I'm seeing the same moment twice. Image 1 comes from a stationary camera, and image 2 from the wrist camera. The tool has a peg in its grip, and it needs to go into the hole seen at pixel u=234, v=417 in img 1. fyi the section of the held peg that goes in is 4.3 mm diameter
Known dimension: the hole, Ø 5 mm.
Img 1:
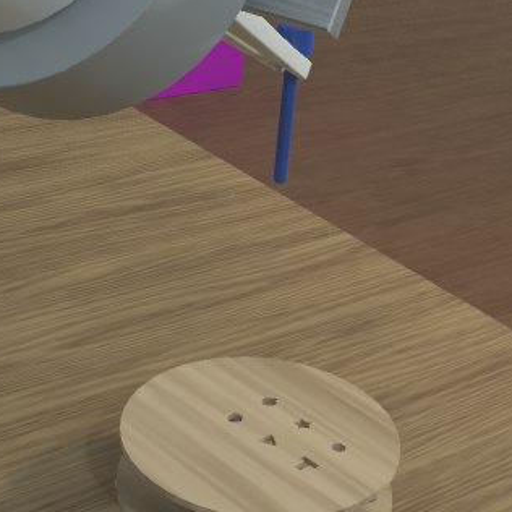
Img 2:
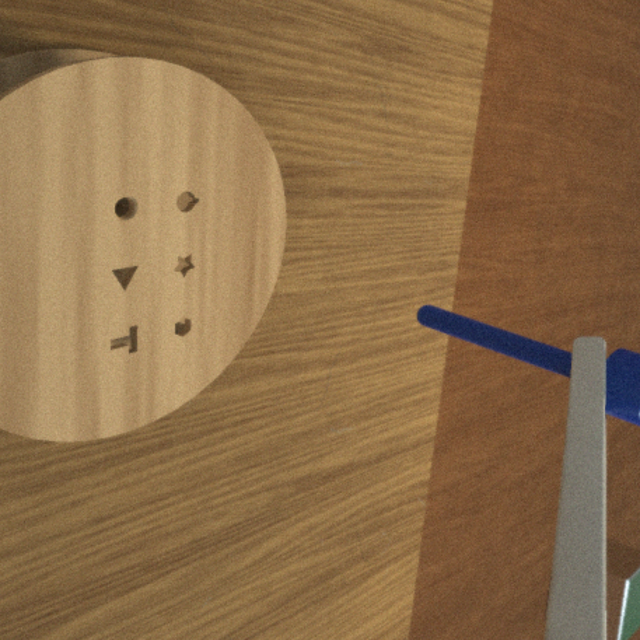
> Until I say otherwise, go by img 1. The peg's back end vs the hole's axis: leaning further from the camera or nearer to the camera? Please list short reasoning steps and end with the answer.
If it were straight, the peg would be seen about 67° from end-on
It's seen about 64° from end-on
Its back end leans 67 - 64 = 3° nearer to the camera, so its leading end points further from the camera
Answer: Nearer
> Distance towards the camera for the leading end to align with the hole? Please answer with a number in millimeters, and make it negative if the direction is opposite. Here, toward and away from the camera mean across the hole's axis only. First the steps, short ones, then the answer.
Img 1: leading end at [279, 183], hole at [234, 417]
Img 2: leading end at [419, 312], hole at [126, 208]
Let g be the gap along the axis, d the offset away from img 1's camera, and s the offset to the right in img 1
s ≈ 6.1 mm
In img 1 it looks 71.3 mm out along the axis: 0.84 g + 0.54 d = 71.3
In img 2 it looks 5.2 mm across the axis (down is positive): -0.89 d + 0.45 s = 5.2
Solving: g = 86.7 mm, d = -2.8 mm
Answer: -2.8
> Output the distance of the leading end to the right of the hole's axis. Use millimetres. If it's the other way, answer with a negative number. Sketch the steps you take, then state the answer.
Leading end at [279, 183], hole at [234, 417]
Gap along the axis ≈ 86.8 mm
Pushed straight in, it lands at [252, 423]
Its miss has a component of 18.4 px to the right
Scale that way ≈ 3.01 px/mm
Offset = 18.4 / 3.01 = 6.1 mm
Answer: 6.1
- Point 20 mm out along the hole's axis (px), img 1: [240, 365]
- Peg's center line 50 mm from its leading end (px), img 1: [295, 31]
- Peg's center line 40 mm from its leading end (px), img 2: [593, 373]
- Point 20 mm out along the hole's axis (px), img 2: [182, 222]
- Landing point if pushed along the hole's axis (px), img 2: [134, 232]
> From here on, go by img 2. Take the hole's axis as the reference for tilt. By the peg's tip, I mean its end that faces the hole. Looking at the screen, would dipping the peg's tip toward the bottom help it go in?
Yes
